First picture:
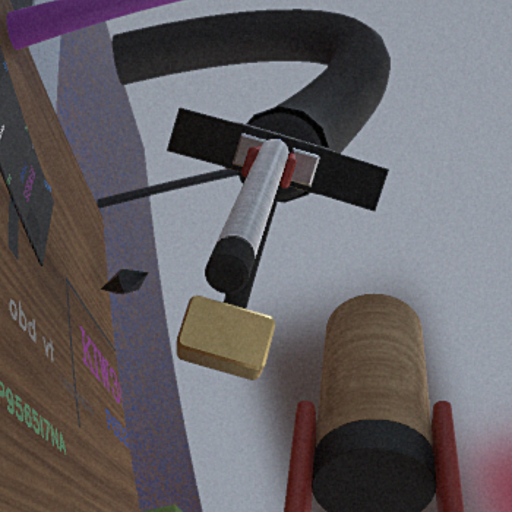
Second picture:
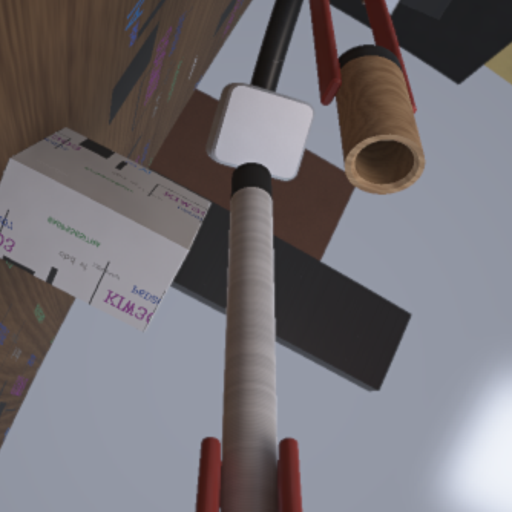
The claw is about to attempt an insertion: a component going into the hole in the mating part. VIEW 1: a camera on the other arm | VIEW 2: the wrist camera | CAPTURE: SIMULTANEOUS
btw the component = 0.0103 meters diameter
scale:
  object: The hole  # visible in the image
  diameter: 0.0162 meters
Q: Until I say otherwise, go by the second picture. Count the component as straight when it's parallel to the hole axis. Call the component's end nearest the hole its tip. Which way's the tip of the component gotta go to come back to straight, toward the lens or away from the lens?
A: Toward
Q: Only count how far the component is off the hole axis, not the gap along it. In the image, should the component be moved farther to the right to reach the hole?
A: Yes
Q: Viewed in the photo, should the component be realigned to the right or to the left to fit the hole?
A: Right
